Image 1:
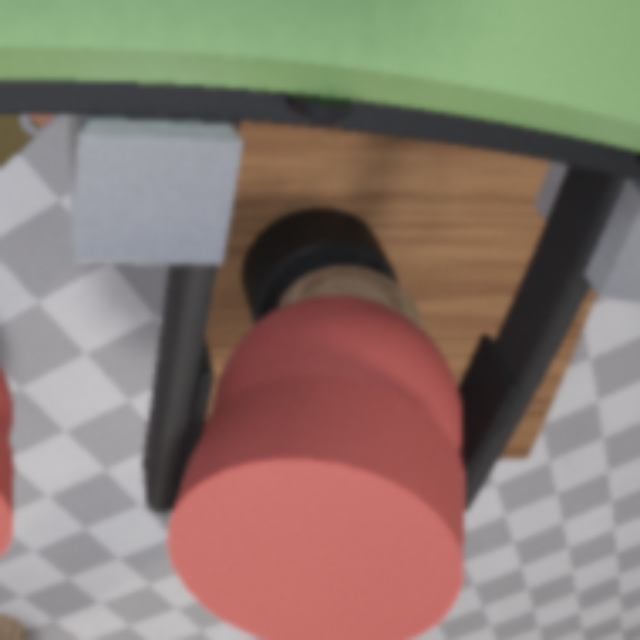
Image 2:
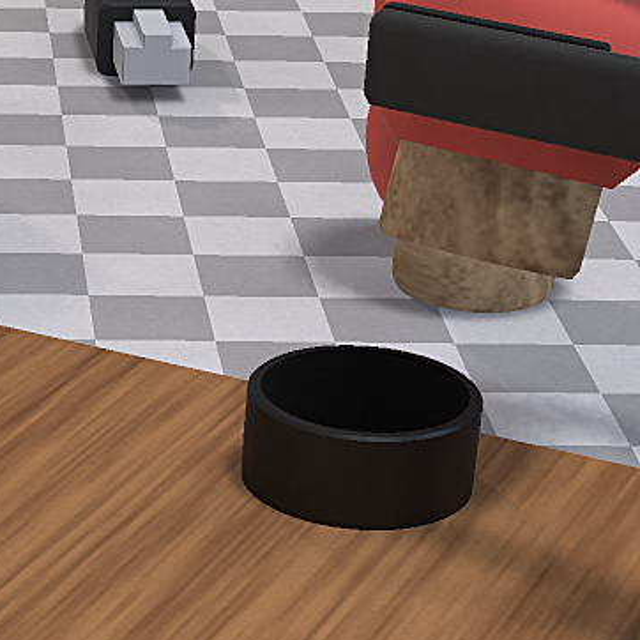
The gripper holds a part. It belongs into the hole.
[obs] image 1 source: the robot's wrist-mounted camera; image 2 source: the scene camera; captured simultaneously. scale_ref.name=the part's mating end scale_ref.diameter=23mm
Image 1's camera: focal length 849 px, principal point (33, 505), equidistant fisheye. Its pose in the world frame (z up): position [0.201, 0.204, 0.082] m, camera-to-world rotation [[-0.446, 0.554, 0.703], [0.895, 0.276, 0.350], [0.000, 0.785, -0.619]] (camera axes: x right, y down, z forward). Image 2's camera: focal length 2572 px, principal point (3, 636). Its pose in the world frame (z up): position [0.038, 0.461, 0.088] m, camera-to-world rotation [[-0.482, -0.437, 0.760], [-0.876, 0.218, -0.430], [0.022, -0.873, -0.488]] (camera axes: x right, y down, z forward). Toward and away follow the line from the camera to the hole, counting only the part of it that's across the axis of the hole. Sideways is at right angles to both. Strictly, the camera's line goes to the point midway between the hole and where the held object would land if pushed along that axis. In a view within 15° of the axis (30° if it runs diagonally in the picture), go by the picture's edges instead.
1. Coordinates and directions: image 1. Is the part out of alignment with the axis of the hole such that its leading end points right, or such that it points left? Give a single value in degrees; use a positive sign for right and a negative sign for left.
17
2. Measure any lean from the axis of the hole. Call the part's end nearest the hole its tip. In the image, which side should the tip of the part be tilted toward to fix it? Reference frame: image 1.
Left
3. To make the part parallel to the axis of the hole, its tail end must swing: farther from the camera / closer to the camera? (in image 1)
Farther
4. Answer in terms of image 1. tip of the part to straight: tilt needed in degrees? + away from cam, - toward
-11°
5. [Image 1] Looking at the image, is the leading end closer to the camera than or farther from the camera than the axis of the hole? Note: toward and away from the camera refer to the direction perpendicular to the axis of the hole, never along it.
Closer
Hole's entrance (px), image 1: (327, 307)
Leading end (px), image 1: (349, 326)
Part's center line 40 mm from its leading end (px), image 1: (320, 523)
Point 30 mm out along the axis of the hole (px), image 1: (373, 432)
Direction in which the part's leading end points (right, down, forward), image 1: [0.34, -0.73, 0.59]
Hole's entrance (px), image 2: (365, 389)
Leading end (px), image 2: (476, 255)
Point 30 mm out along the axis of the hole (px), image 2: (389, 140)
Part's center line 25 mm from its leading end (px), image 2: (536, 32)
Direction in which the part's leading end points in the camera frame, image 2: [-0.22, 0.95, 0.21]
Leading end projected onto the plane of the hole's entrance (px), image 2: (458, 401)
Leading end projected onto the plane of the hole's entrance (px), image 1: (321, 258)
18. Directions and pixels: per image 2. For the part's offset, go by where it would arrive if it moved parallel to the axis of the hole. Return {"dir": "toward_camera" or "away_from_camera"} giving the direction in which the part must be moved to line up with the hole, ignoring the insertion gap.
{"dir": "away_from_camera"}
